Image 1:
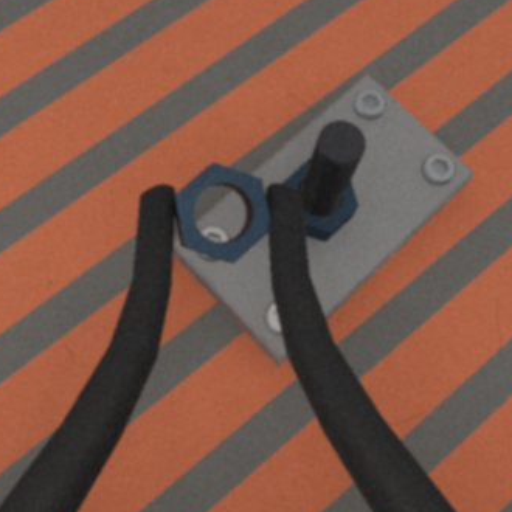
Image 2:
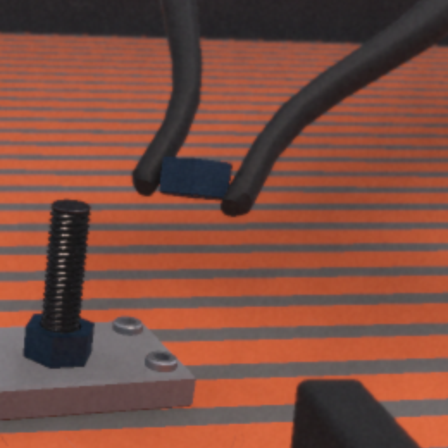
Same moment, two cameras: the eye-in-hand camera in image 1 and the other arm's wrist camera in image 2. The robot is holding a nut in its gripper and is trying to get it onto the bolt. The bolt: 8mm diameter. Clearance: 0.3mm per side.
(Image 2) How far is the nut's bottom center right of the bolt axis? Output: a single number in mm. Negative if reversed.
23.1

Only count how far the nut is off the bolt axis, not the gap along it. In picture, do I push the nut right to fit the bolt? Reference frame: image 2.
No

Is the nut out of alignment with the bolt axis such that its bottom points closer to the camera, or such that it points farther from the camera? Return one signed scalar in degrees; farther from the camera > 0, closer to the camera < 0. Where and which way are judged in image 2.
-18

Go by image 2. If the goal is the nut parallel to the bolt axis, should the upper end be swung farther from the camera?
no

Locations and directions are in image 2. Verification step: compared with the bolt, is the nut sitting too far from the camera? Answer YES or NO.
YES

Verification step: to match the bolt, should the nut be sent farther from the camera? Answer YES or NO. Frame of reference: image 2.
NO

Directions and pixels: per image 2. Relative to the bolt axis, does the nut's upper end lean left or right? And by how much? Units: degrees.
right, 1 deg
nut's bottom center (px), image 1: (217, 213)
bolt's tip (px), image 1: (342, 141)
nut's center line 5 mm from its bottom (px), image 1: (222, 212)
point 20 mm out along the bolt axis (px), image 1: (365, 86)
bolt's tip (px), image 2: (71, 204)
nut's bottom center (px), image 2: (193, 197)
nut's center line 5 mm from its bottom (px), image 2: (197, 170)
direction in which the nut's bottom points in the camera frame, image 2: [-0.11, 0.98, 0.16]
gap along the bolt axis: 2.2 mm
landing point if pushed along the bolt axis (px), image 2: (191, 208)
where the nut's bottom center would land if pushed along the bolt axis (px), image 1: (217, 218)

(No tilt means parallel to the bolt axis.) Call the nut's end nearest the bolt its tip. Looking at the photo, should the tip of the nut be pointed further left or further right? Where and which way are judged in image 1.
It should be pointed further right.

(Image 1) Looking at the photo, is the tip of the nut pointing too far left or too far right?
It's pointing too far left.
